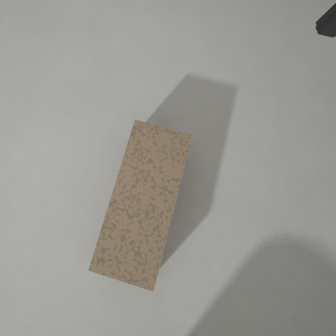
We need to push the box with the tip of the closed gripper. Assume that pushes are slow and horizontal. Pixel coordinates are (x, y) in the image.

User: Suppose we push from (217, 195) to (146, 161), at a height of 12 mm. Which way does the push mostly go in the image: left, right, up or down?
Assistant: left

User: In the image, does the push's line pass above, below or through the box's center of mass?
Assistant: Above it

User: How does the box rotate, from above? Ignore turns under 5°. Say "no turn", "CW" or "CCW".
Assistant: CCW
